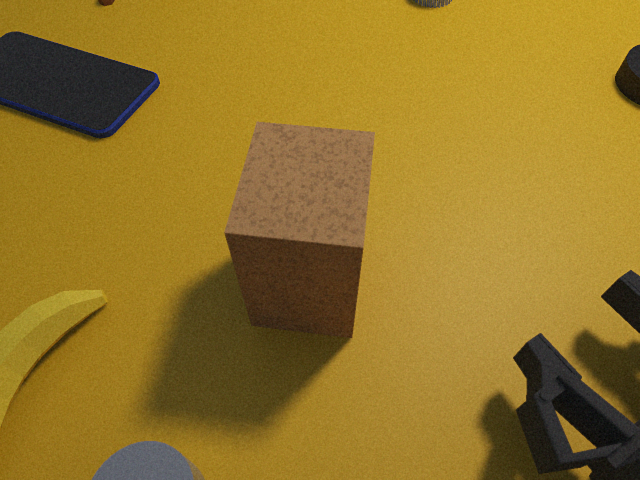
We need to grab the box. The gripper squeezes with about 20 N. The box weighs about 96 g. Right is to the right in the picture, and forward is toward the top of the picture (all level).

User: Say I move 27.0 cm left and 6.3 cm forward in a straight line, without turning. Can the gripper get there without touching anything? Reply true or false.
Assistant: false
